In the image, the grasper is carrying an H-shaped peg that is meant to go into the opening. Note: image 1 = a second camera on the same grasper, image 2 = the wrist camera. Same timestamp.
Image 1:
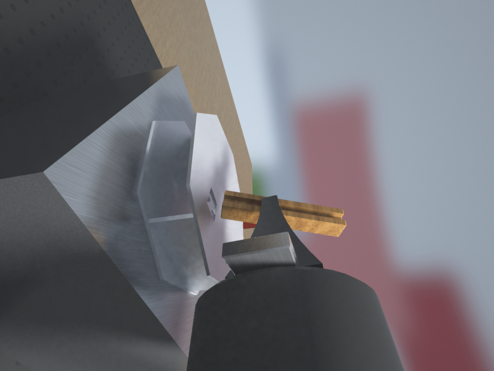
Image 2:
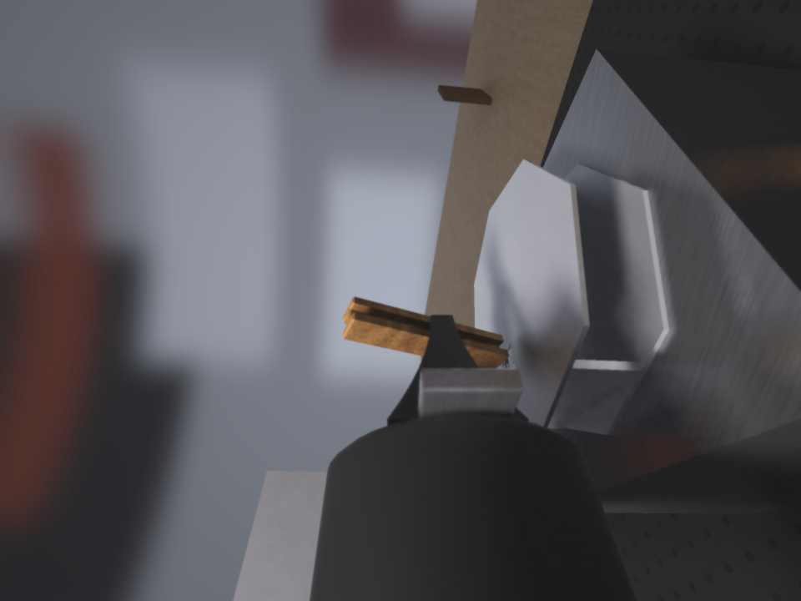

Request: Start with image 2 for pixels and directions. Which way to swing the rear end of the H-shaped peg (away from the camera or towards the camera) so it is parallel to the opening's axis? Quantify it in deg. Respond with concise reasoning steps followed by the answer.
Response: If it were straight, the H-shaped peg would be seen about 71° from end-on
It's seen about 53° from end-on
Its rear end leans 71 - 53 = 18° towards the camera, so its leading end points away from the camera
=> 18° away

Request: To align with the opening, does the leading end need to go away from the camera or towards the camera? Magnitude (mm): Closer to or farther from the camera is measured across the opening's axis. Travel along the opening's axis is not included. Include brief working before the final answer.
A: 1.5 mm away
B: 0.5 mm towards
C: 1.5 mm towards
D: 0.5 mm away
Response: Image 2: leading end at (498, 353), opening at (507, 363)
Image 1: leading end at (222, 204), opening at (212, 204)
Let g be the gap along the axis, d the offset away from image 2's camera, and s the offset downward in image 2
s ≈ -4.0 mm
In image 2 it looks 3.8 mm out along the axis: 0.93 g + 0.35 d = 3.8
In image 1 it looks 0.8 mm across the axis (down is positive): -0.99 d + 0.16 s = 0.8
Solving: g = 4.6 mm, d = -1.5 mm
=> A

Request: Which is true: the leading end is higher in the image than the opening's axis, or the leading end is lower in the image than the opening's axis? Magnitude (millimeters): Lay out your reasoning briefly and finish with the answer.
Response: Leading end at (498, 353), opening at (507, 363)
Gap along the axis ≈ 4.6 mm
Pushed straight in, it lands at (509, 353)
Its miss has a component of 9.4 px up in the image
Scale that way ≈ 2.32 px/mm
Offset = 9.4 / 2.32 = 4.1 mm
=> 4.1 mm higher
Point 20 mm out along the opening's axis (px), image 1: (247, 199)
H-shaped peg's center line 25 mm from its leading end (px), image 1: (266, 211)
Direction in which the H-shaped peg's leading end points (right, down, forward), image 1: [-0.99, -0.16, -0.04]
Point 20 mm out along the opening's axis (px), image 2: (462, 361)
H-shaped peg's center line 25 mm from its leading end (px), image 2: (449, 341)
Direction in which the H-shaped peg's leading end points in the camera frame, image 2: [0.90, 0.24, 0.36]
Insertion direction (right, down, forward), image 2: [1.00, 0.05, 0.07]
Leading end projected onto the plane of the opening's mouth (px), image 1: (214, 205)

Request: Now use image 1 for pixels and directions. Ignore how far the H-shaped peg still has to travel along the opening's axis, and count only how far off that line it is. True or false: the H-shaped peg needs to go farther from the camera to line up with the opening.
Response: False

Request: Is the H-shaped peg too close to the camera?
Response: No.
